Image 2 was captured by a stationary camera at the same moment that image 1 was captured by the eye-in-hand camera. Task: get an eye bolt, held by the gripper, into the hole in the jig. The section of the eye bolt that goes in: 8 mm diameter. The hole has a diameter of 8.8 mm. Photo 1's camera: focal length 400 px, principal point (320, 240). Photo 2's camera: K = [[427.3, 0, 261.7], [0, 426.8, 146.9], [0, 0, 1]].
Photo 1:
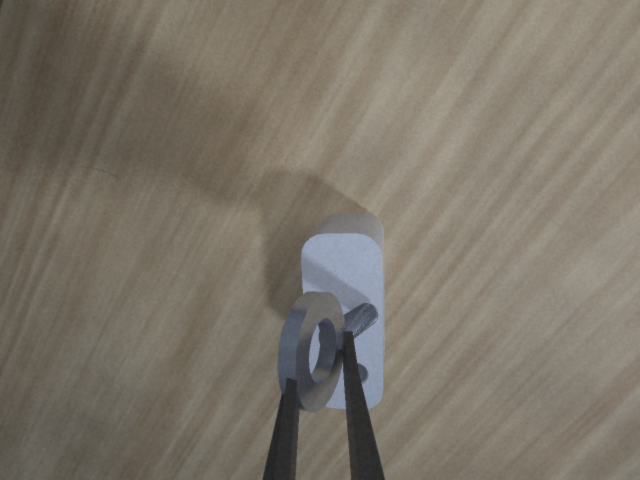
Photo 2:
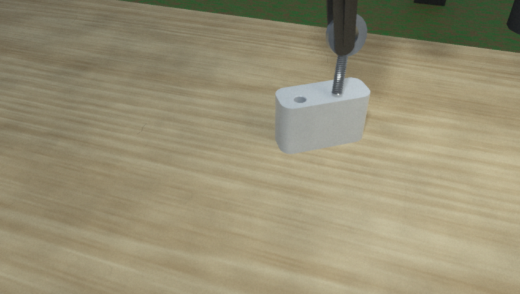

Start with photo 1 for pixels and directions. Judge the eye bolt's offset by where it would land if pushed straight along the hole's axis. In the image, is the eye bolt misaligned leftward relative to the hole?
No

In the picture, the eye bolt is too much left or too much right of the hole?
Too much right

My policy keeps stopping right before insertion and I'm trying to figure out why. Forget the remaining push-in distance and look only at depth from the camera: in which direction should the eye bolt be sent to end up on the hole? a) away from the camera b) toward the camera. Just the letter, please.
a

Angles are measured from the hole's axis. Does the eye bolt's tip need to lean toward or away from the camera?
It needs to lean toward the camera.

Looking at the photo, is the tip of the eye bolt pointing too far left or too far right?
It's pointing too far right.

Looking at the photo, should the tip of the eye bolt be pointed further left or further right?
It should be pointed further left.
